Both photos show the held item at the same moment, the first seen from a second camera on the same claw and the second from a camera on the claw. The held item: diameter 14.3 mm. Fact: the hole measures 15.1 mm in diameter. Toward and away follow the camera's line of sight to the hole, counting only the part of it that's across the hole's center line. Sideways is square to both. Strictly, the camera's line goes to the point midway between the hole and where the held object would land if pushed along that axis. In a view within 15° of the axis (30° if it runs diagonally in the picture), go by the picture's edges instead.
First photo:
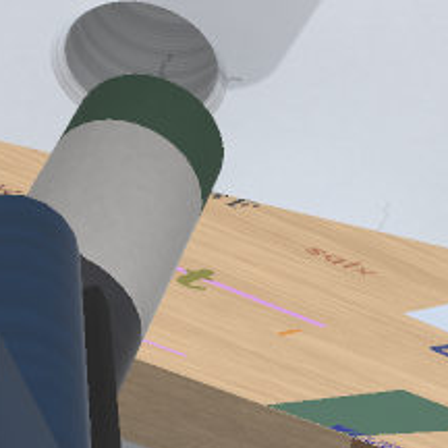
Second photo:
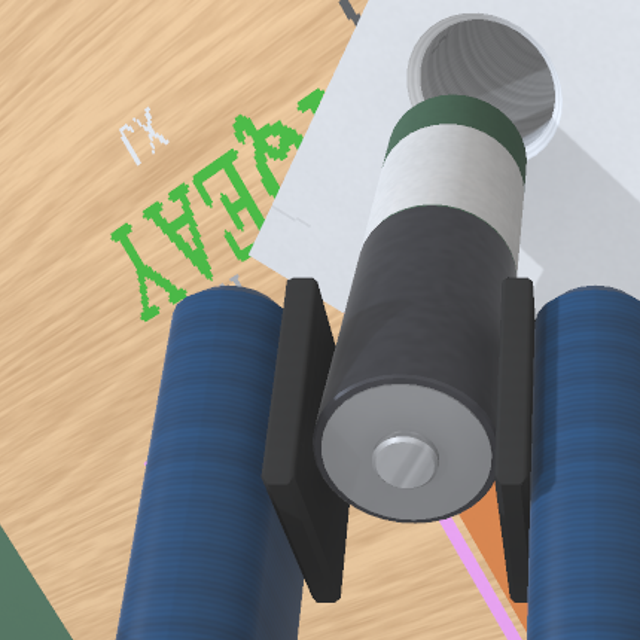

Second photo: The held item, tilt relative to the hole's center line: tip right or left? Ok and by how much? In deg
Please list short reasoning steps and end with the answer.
Tip at [457, 157]
50 mm back along its center line: [406, 454]
If it were straight, that would be at [249, 439]
The difference has a component of 132.4 px right
At about 13.26 px/mm, that's 132.4 / 13.26 = 10.0 mm
Its back end leans asin(10.0 / 50) = 12° that way, so its tip points left
Answer: left, 12°
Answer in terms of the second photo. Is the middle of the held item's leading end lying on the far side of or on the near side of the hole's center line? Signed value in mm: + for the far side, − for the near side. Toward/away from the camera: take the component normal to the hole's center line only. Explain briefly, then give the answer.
The second photo: tip at [457, 157], hole at [483, 92]
The first photo: tip at [149, 141], hole at [137, 71]
Let g be the gap along the axis, d the offset away from the second photo's camera, and s the offset to the right in the second photo
s ≈ 1.9 mm
In the second photo it looks 6.9 mm out along the axis: 0.49 g + 0.87 d - 0.01 s = 6.9
In the first photo it looks 5.4 mm out along the axis: 0.75 g + 0.01 d - 0.67 s = 5.4
Solving: g = 8.9 mm, d = 3.0 mm
Answer: 3.0
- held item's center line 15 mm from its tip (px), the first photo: [94, 246]
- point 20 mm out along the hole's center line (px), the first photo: [85, 241]
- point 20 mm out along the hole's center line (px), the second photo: [420, 175]
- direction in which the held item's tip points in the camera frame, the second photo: [0.00, -0.60, 0.80]
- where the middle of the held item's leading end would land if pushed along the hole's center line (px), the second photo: [483, 122]
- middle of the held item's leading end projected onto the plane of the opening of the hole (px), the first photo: [171, 67]
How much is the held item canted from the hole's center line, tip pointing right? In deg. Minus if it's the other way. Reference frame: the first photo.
8
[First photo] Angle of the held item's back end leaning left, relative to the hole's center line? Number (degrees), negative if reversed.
8
